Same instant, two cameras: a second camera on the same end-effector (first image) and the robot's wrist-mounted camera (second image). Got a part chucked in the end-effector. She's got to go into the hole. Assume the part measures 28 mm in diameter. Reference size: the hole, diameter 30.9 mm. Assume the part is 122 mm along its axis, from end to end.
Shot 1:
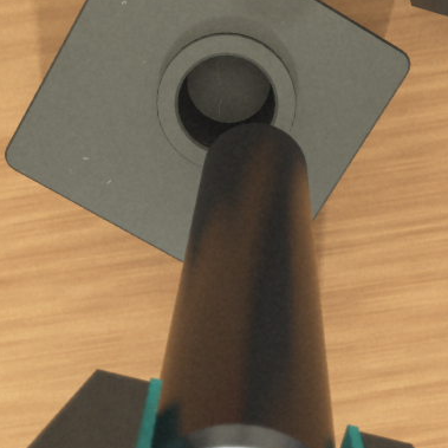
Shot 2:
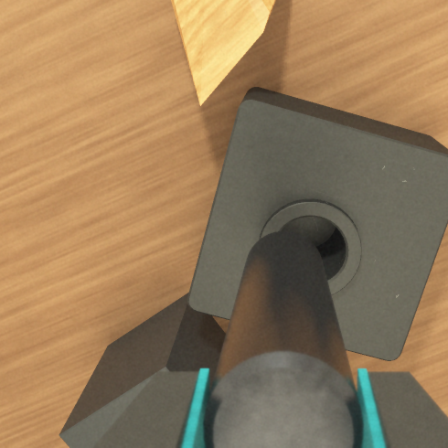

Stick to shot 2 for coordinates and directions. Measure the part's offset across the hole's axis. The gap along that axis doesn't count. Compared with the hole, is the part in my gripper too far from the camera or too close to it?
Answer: It's too close to the camera.
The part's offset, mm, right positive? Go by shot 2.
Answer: -10.4 mm
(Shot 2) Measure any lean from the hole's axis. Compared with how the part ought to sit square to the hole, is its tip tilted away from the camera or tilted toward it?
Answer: Away from the camera
